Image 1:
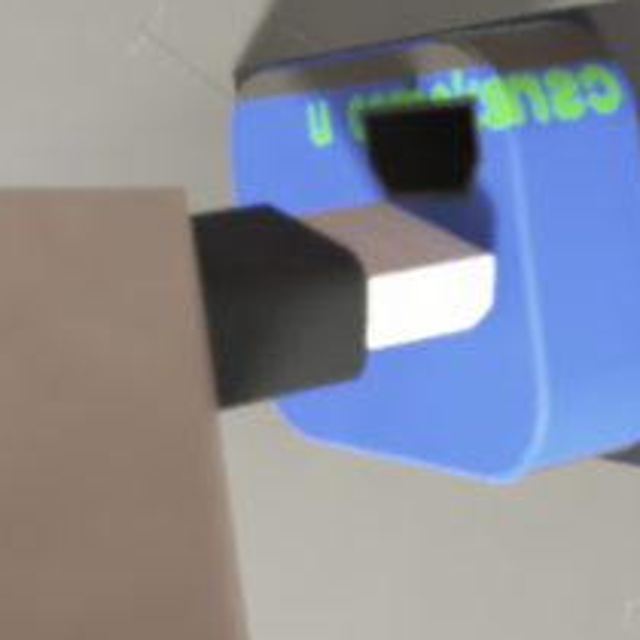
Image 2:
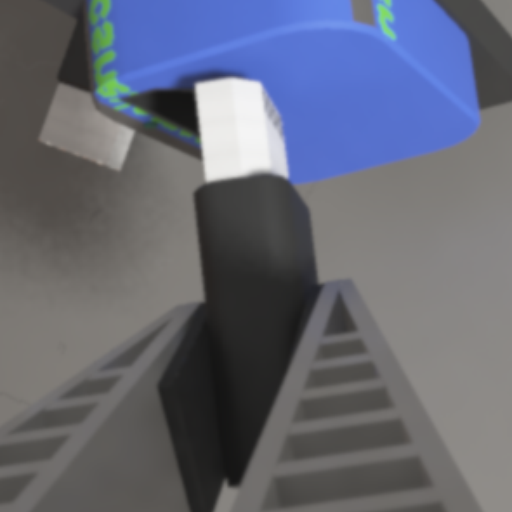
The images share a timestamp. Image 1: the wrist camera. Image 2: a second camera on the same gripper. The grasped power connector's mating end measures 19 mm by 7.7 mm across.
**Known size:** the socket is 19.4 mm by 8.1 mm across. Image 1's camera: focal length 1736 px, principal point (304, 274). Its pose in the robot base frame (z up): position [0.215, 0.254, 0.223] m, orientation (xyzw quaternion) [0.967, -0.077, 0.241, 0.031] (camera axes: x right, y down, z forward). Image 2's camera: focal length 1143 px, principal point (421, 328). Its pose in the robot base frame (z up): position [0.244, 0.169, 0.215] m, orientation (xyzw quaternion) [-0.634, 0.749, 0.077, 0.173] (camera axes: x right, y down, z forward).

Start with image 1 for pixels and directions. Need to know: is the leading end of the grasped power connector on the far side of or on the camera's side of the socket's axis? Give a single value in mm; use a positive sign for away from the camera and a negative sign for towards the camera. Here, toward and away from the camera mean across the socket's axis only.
-3.7
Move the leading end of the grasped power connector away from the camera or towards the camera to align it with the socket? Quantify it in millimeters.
3.7 mm away
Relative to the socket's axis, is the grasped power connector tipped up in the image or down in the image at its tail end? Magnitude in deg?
0°
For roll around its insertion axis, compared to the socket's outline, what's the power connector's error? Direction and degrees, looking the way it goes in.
Clockwise 17°
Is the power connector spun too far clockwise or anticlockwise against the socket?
clockwise
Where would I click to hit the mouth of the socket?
(421, 151)
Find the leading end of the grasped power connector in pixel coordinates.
(434, 264)
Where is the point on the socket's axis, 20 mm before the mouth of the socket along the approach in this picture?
(237, 180)
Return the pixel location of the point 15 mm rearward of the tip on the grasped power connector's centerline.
(296, 291)
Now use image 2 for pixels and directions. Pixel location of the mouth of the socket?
(191, 111)
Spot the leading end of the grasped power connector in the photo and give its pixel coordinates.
(242, 103)
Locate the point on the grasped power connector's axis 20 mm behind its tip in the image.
(259, 247)
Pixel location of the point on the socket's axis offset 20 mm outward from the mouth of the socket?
(206, 248)
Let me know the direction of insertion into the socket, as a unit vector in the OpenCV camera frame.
[-0.14, -0.98, 0.16]
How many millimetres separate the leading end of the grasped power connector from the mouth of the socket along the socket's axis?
3.0 mm
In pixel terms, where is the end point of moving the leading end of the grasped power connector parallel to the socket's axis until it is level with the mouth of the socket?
(240, 83)
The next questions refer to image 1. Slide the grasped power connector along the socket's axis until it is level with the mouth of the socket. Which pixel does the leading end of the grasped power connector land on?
(460, 259)
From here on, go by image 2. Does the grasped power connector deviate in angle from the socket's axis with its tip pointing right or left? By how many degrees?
0°
